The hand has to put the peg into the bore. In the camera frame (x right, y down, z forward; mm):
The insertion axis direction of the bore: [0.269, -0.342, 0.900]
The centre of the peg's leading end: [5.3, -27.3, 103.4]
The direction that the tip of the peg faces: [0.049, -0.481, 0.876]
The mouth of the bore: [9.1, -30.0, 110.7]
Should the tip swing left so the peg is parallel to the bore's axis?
No
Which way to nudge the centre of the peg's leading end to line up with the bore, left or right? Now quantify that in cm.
Right, 0.15 cm
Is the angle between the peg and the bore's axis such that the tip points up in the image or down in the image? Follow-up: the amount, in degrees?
Up, 8 degrees
